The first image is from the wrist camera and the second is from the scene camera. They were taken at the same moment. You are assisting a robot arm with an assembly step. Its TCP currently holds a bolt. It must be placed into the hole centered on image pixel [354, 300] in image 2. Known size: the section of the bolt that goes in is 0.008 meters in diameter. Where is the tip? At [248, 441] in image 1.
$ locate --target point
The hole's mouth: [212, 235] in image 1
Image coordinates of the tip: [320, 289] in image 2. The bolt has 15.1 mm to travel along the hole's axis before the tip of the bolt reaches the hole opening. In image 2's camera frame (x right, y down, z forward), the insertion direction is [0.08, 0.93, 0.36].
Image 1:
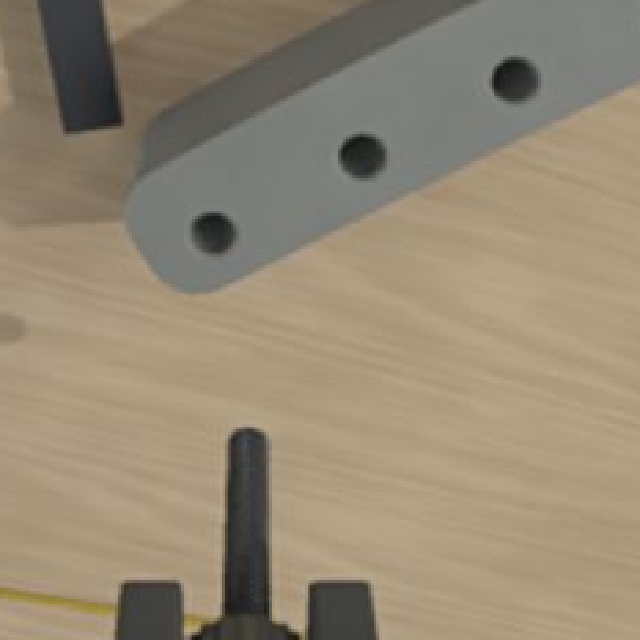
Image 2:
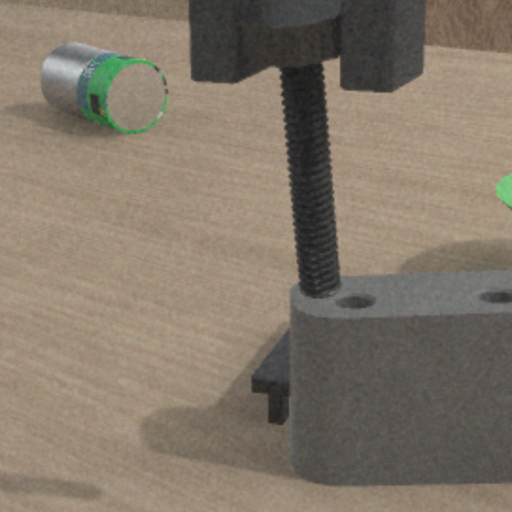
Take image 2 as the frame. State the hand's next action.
Tilt the bolt's rear end 5° right and 8° to the far side, pivoting on its tip. Shift the bolt 7 mm right and 34 mm to the far side. Then push it straight in.
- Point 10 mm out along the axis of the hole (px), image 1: [211, 257]
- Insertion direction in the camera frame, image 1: [0.00, -0.55, 0.84]
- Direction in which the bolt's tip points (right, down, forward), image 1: [0.02, -0.68, 0.73]
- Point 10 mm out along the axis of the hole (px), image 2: [354, 256]
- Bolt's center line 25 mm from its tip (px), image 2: [310, 169]
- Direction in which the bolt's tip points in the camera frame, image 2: [0.19, 0.87, 0.46]
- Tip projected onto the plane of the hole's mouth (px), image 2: [319, 362]
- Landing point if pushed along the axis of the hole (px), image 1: [247, 399]
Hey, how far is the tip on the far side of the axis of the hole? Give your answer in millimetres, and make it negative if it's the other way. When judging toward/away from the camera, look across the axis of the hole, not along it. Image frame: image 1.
34
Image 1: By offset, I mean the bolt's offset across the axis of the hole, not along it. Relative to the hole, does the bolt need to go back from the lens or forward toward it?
Forward toward the lens, 34 mm.
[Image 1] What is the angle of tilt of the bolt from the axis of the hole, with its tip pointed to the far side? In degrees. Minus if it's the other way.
-9
